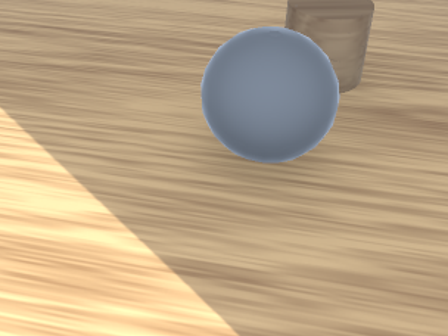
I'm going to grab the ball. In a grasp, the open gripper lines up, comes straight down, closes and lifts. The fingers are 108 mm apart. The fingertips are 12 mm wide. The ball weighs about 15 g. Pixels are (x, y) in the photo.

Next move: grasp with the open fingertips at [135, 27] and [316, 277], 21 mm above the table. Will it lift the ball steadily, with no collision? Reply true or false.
false
